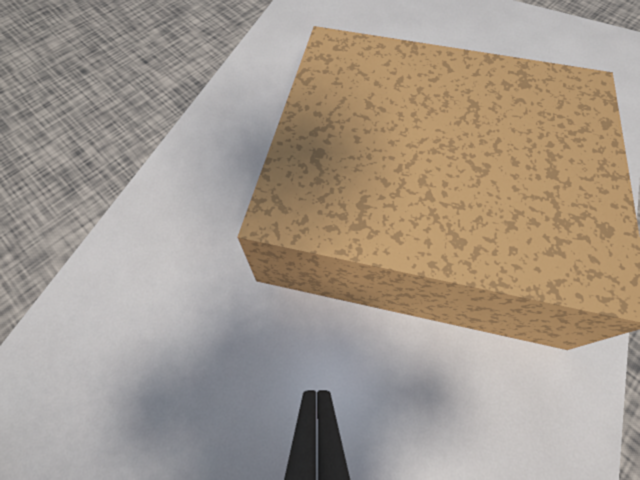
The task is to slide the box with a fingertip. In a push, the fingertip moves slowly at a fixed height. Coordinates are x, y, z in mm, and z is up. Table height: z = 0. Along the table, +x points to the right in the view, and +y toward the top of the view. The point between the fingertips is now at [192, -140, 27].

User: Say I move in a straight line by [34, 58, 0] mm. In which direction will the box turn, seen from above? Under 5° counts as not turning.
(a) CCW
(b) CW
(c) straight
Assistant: c

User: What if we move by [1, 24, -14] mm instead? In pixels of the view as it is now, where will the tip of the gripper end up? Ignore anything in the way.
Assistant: [318, 322]

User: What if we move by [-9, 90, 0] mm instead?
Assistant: [293, 142]

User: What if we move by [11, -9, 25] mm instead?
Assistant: [369, 438]

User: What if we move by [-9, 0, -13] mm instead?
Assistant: [288, 400]
